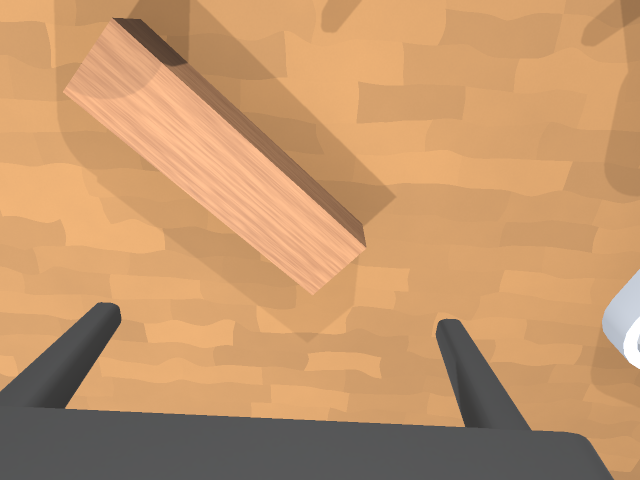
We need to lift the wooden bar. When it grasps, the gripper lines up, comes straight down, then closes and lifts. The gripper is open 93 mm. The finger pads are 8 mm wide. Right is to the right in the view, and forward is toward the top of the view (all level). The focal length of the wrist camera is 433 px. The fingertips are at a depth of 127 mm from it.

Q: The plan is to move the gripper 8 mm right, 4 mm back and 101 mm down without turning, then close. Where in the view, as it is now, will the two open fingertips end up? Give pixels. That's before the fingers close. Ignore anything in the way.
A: (224, 202) and (407, 211)

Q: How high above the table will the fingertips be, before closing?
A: 16 mm

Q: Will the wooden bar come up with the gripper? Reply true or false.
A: false

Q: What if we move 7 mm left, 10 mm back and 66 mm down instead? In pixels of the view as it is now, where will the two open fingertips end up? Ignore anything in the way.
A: (174, 243) and (384, 254)

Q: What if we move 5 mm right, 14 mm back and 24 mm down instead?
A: (171, 306) and (429, 318)

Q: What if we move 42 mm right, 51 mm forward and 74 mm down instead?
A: (281, 97) and (516, 109)

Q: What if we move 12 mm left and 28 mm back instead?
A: (102, 384) and (390, 397)

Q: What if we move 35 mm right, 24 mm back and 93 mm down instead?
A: (277, 245) and (458, 254)

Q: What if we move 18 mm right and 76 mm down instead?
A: (233, 213) and (438, 223)

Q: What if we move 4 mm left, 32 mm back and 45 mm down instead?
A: (172, 312) and (393, 323)
